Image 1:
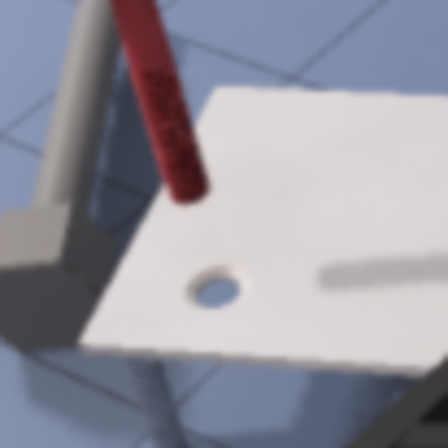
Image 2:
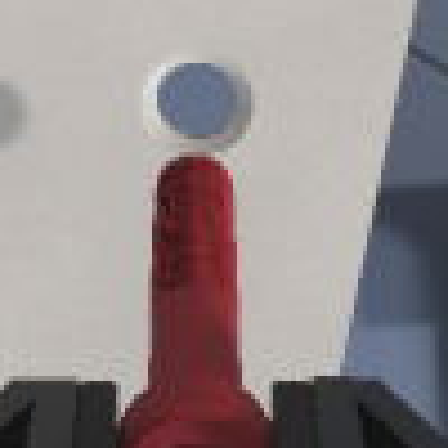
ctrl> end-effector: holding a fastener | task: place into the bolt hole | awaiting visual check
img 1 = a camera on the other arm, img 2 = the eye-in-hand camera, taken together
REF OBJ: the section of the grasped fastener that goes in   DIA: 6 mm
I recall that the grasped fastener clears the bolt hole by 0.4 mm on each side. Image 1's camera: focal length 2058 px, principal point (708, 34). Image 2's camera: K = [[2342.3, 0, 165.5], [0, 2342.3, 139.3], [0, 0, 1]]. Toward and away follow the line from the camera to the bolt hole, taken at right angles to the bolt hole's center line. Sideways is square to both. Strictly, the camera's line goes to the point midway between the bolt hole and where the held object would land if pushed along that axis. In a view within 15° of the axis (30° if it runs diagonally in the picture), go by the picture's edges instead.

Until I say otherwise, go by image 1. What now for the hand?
It's lined up and straight, so push it straight in.
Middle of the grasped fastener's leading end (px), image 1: (190, 192)
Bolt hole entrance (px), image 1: (217, 287)
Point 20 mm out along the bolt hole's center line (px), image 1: (187, 182)
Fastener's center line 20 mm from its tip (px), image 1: (156, 79)
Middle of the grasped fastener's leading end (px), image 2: (194, 188)
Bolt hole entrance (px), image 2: (196, 104)
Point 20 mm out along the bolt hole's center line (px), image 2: (193, 198)
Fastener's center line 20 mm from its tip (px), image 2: (194, 302)
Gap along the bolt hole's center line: 18.1 mm
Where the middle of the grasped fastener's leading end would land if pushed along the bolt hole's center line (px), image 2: (196, 104)
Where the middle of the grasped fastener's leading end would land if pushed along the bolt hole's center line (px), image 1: (217, 287)
